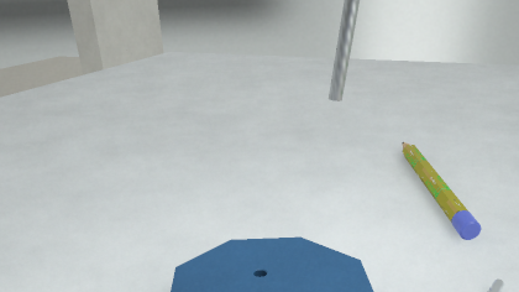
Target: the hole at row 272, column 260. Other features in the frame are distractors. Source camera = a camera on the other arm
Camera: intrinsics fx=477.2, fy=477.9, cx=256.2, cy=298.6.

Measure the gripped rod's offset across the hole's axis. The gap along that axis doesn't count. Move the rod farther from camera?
No
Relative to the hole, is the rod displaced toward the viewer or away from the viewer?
Away from the viewer
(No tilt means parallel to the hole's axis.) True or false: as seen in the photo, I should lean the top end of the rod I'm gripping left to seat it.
True
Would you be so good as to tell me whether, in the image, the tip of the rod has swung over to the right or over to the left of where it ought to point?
It has swung 6° over to the left.
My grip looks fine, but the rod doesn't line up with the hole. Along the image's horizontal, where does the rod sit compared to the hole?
To the right of it.
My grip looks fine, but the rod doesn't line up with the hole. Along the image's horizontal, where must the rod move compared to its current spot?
To the left of it.
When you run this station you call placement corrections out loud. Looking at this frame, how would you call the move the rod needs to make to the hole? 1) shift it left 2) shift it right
1
